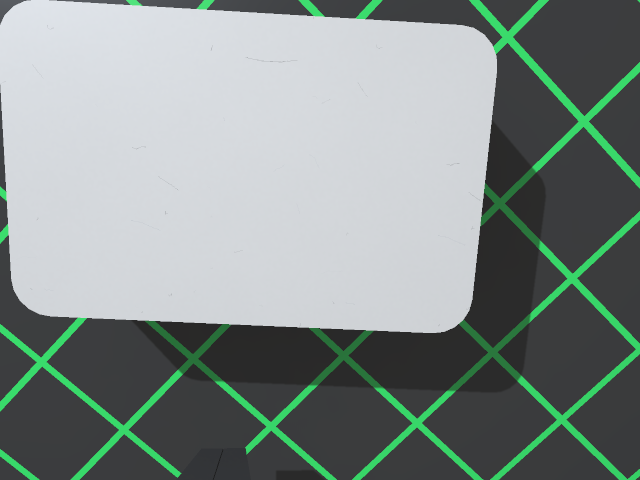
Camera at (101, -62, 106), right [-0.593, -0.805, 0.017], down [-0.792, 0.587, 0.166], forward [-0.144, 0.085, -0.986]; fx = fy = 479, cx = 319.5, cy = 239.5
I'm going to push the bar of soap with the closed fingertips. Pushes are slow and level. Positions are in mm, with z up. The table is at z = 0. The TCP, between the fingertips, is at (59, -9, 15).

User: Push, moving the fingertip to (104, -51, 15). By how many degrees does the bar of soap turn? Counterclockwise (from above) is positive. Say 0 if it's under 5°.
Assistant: 0

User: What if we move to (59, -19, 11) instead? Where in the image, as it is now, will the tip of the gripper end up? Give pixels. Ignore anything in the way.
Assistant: (267, 434)
